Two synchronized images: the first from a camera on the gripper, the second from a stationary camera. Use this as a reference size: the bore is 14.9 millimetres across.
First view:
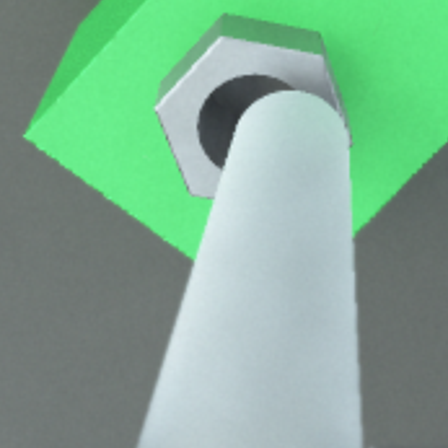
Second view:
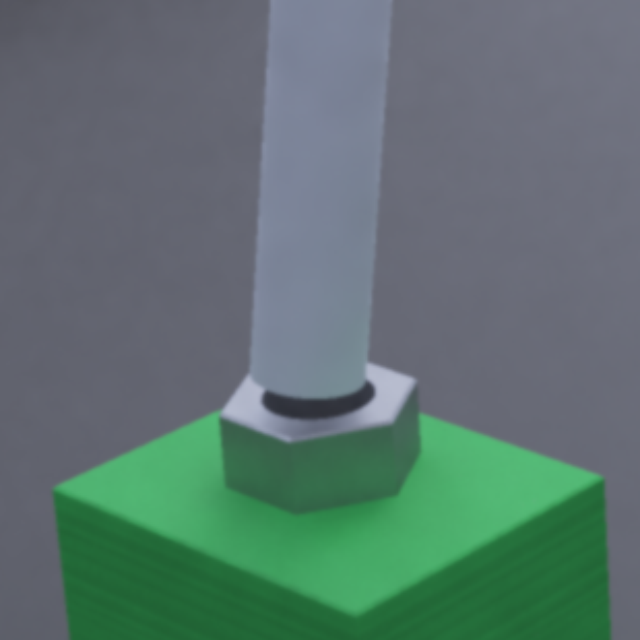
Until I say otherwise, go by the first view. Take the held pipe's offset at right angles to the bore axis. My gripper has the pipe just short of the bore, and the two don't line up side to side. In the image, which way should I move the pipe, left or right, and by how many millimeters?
Left, 5 mm
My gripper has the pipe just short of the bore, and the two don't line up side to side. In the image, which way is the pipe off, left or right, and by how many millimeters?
Right, 5 mm
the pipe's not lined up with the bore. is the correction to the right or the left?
to the left
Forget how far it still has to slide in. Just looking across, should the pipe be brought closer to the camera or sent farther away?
closer
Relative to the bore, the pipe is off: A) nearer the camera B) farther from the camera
B
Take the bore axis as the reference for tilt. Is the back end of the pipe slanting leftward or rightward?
It slants leftward.
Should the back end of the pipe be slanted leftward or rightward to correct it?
It should be slanted rightward.
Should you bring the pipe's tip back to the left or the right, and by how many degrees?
The left, 2.9°
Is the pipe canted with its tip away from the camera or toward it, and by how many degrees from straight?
Tip away from the camera, 7.3°
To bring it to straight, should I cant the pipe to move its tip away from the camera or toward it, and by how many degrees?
Tip toward the camera, 7.3°
